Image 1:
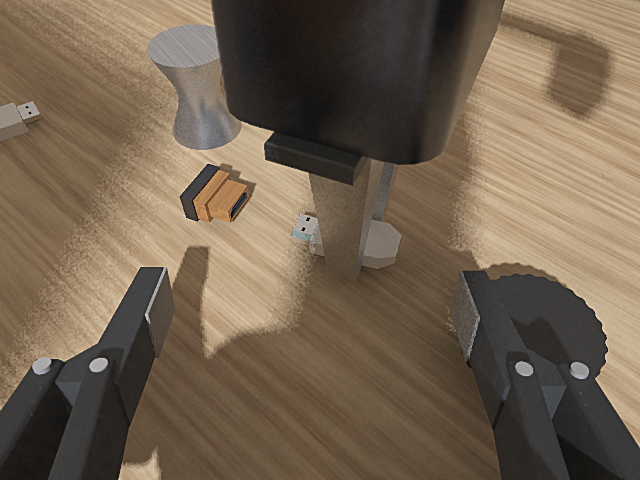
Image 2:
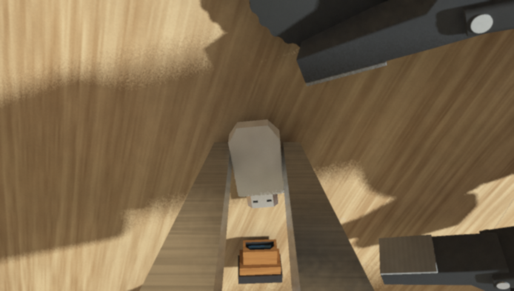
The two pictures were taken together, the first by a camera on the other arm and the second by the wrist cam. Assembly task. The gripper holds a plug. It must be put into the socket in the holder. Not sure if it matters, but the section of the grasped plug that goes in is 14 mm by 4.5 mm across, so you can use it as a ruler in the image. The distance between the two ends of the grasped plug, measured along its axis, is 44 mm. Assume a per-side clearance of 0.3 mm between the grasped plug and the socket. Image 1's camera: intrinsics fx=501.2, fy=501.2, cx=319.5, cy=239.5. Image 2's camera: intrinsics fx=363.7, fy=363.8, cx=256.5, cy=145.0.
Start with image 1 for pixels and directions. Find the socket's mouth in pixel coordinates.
(238, 204)
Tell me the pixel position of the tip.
(296, 225)
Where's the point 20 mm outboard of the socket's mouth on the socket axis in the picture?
(279, 217)
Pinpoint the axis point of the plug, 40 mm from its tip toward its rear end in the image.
(388, 246)
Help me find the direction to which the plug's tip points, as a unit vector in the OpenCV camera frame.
[-0.95, -0.22, 0.20]
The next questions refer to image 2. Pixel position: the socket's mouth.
(259, 245)
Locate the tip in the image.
(263, 204)
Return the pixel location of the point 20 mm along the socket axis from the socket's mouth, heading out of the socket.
(260, 218)
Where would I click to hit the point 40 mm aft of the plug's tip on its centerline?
(253, 132)
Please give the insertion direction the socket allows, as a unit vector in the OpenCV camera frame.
[0.00, 0.82, 0.58]
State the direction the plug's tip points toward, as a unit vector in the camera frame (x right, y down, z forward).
[0.11, 0.81, 0.58]
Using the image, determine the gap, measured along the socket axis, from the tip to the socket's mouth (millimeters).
28.9 mm
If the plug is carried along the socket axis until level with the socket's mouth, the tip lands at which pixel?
(262, 245)
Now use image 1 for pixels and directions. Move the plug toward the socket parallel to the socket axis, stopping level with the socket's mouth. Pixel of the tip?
(237, 206)
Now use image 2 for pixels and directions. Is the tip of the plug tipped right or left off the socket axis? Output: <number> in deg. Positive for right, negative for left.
6
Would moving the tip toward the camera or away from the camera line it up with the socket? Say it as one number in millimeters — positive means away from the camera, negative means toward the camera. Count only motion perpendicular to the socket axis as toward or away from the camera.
-0.1
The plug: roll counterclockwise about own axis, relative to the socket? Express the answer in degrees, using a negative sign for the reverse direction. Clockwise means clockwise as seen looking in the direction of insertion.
-2
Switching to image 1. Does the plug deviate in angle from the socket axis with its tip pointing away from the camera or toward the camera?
toward
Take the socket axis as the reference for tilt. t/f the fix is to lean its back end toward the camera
true
